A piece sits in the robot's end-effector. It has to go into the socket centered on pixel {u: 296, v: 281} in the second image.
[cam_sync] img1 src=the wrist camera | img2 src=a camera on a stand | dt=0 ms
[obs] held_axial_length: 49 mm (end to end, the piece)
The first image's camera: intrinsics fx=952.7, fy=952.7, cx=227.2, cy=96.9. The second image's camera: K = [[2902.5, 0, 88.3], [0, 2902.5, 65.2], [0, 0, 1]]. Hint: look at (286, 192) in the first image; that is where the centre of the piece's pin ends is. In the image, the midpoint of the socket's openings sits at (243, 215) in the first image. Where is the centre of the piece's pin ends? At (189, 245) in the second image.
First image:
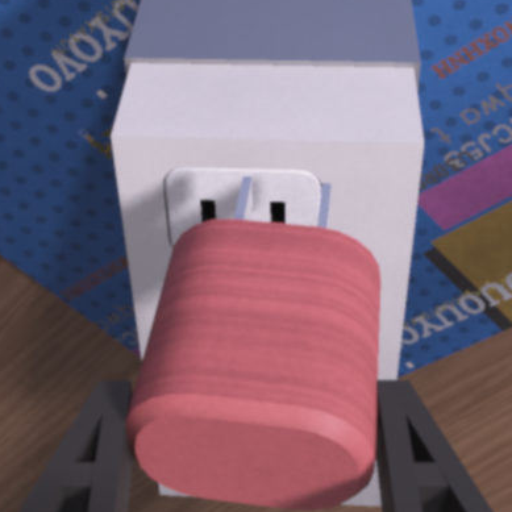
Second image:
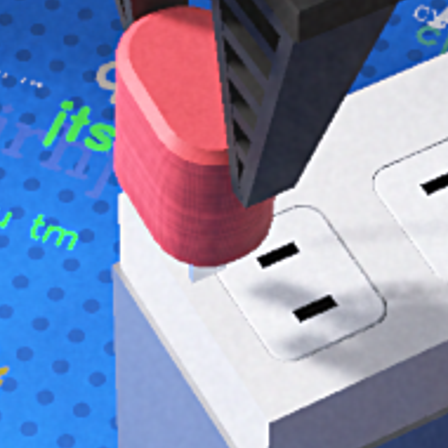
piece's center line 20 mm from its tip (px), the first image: (272, 285)
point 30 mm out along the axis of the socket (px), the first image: (231, 348)
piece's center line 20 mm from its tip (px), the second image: (193, 180)
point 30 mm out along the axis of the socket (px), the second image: (302, 176)
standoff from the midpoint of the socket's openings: 11.5 mm
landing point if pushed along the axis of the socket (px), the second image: (189, 284)
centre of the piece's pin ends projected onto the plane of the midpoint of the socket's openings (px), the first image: (288, 147)
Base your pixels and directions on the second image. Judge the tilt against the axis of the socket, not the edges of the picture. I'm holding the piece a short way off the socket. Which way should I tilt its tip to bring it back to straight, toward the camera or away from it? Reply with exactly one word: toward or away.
toward
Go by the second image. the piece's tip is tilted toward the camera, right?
no
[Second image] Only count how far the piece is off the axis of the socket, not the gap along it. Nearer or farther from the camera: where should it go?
farther
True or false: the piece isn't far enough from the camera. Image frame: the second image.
True
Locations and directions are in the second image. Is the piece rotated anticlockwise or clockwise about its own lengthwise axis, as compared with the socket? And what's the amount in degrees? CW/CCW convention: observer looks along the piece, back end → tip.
1° clockwise
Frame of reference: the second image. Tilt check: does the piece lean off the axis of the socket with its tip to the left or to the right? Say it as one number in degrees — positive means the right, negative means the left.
-2
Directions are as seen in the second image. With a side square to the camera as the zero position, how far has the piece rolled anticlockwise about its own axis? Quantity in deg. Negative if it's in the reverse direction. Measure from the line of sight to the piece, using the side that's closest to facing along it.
31
